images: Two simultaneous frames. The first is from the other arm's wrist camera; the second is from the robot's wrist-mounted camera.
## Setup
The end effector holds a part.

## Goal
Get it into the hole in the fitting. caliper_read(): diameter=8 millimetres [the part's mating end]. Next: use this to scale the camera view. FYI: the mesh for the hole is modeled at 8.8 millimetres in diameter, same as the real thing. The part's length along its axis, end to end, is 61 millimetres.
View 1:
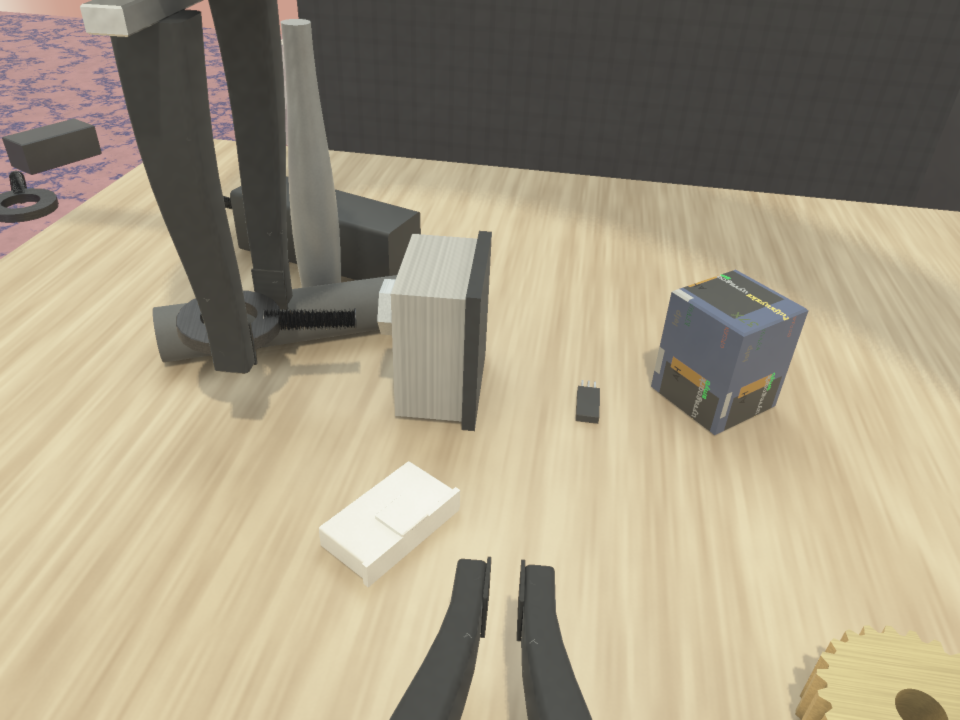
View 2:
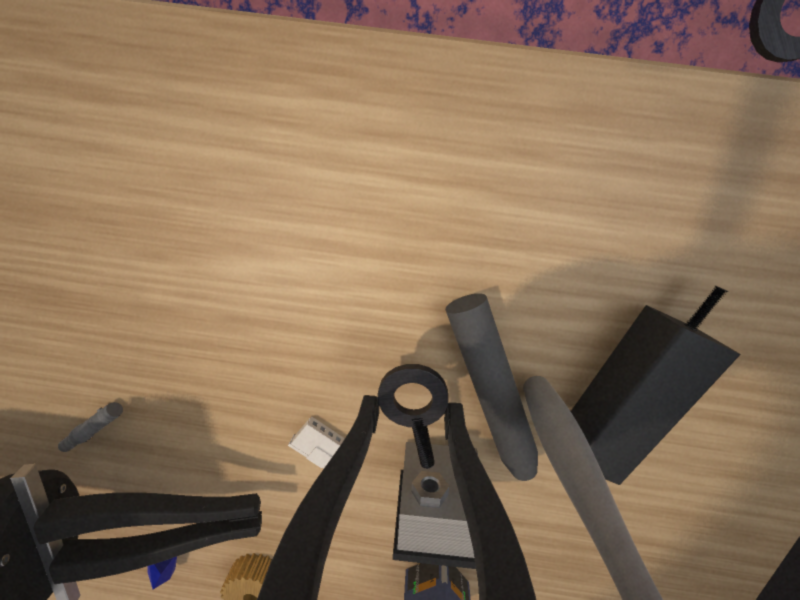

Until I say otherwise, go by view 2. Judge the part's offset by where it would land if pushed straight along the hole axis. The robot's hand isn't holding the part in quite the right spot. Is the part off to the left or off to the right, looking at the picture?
It's off to the left.
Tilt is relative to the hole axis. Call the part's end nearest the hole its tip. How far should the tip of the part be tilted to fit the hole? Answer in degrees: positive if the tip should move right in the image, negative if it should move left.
-14°
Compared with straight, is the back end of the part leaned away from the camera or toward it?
Toward the camera
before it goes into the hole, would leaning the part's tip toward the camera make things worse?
no
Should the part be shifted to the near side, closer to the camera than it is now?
Yes
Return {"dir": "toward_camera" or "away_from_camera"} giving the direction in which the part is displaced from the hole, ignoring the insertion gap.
{"dir": "away_from_camera"}
